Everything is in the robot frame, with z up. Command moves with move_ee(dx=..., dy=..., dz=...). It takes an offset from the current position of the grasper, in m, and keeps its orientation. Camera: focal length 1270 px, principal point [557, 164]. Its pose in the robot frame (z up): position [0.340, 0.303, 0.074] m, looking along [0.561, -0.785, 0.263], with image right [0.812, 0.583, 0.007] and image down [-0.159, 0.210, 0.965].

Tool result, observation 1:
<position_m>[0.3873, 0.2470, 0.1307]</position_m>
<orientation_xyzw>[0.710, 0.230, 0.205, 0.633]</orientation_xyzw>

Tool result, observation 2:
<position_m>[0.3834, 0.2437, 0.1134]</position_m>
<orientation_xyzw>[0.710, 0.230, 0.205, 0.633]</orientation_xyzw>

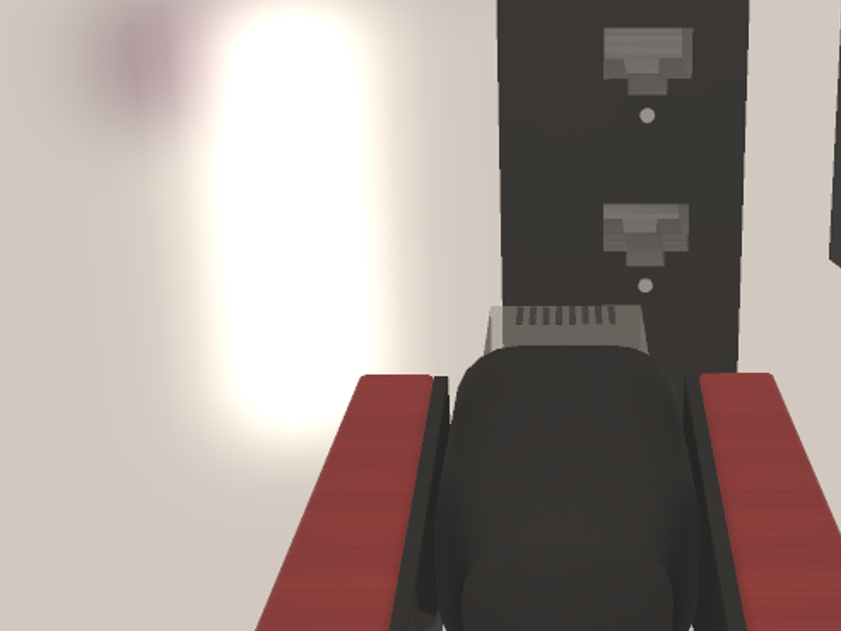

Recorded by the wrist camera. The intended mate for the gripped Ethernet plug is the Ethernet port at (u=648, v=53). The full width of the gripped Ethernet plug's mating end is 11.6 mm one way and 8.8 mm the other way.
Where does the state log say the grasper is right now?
[0.3834, 0.2437, 0.1134]
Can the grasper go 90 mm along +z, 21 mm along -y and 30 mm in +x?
move_ee(dx=0.0300, dy=-0.0210, dz=0.0900)
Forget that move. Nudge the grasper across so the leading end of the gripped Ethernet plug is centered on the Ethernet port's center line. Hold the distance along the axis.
move_ee(dx=0.0091, dy=0.0066, dz=-0.0091)
